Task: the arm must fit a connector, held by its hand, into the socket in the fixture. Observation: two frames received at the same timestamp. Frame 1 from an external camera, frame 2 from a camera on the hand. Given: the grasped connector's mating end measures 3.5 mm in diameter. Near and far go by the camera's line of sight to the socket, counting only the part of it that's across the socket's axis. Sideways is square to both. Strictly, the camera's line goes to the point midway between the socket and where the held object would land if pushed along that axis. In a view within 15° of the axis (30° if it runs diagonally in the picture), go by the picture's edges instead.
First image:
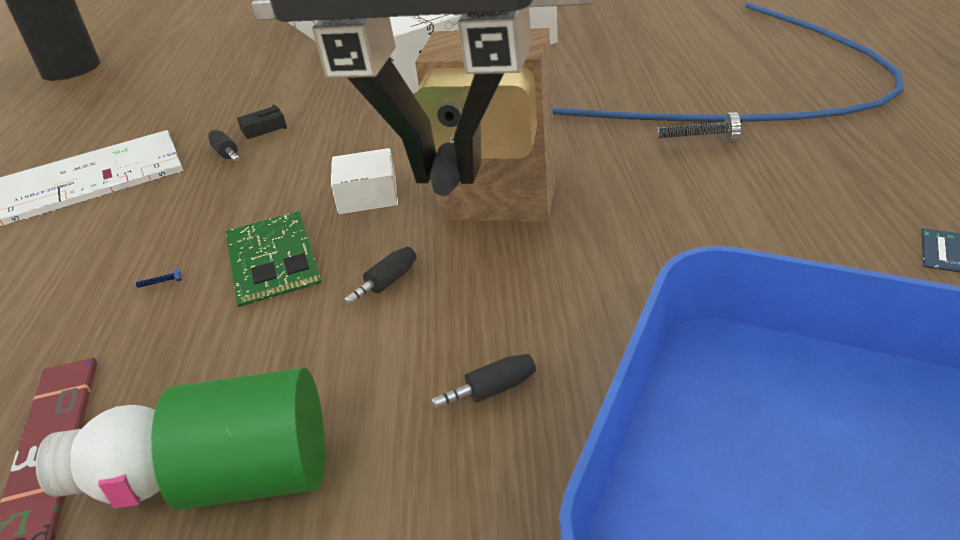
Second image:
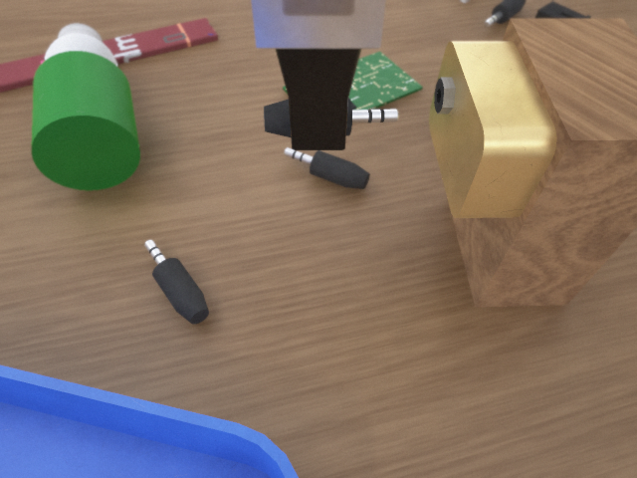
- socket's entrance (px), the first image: [449, 116]
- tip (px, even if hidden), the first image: [455, 138]
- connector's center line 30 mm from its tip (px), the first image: [445, 176]
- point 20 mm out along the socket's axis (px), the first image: [437, 141]
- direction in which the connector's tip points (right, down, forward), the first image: [0.09, -0.58, 0.81]
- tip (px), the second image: [397, 115]
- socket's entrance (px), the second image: [438, 95]
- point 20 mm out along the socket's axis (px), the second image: [368, 96]
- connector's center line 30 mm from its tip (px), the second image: [290, 118]
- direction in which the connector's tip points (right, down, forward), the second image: [0.99, -0.06, 0.13]
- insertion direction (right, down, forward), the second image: [1.00, -0.02, 0.04]
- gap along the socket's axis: 12 mm
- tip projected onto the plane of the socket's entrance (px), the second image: [439, 115]
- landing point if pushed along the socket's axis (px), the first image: [461, 123]
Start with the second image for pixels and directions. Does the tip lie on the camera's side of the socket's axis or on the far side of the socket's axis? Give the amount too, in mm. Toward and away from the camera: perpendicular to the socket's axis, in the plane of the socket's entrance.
camera's side, 2 mm
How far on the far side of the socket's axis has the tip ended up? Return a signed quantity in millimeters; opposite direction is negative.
-2
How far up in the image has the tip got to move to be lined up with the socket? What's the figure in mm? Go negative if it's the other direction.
5
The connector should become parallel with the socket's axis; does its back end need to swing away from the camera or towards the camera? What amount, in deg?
away, 6°
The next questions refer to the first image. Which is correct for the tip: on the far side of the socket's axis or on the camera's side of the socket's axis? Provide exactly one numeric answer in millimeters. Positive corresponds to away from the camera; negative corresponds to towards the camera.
0
